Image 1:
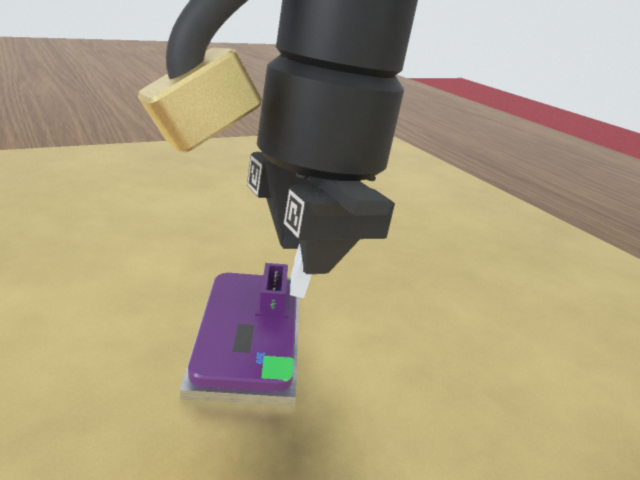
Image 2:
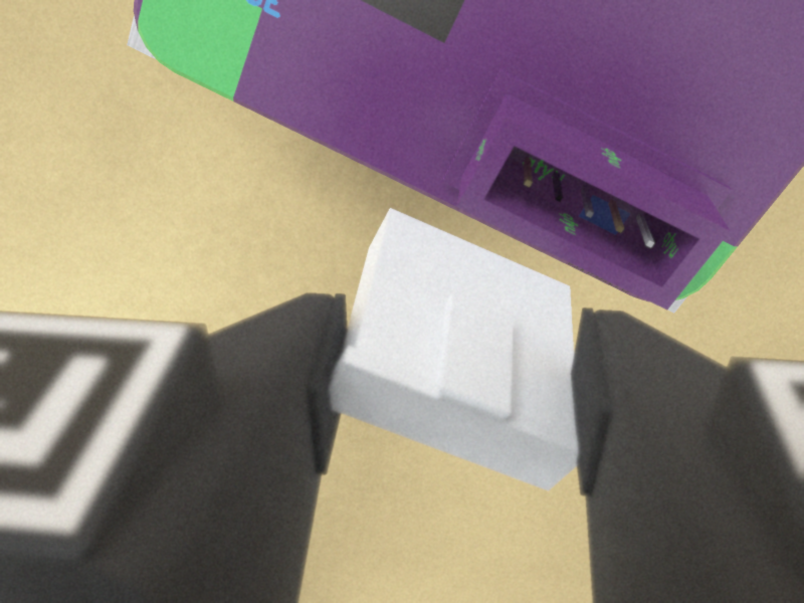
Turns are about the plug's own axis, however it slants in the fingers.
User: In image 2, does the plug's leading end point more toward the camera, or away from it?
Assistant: away
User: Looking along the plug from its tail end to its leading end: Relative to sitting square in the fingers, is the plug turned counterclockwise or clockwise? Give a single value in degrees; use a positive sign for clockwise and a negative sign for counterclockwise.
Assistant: +24
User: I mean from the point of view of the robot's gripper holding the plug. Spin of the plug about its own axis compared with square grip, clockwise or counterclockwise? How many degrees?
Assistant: clockwise, 24°
